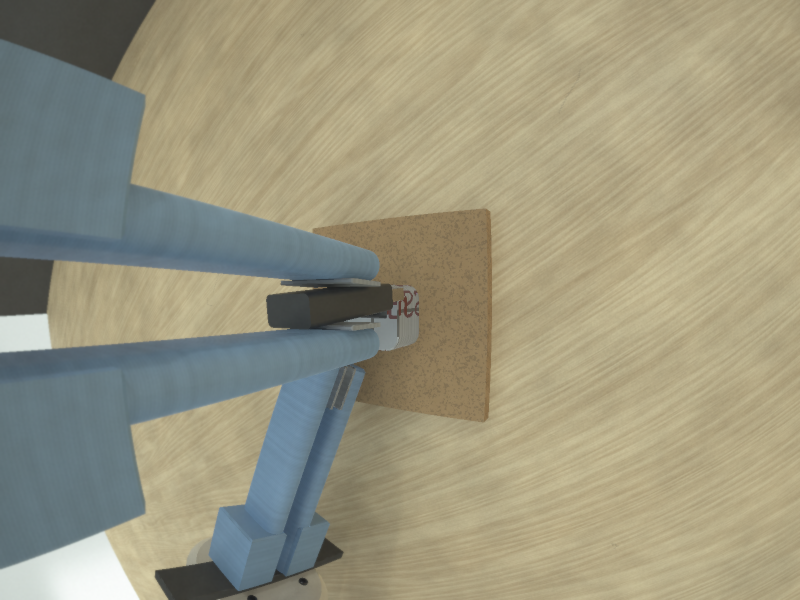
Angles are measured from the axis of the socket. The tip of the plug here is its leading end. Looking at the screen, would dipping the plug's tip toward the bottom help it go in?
Yes
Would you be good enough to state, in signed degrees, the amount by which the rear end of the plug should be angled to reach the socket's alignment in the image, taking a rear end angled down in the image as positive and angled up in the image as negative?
-4°
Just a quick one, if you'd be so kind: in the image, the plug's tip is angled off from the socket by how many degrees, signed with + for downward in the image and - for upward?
-4°
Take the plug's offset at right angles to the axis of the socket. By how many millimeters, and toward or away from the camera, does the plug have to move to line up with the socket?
8.6 mm away from the camera.
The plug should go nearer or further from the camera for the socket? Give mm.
Further, 8.6 mm.
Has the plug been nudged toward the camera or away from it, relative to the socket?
Toward it
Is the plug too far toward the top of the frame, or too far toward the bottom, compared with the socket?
Too far toward the top
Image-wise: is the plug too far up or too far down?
Too far up
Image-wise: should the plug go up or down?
Down
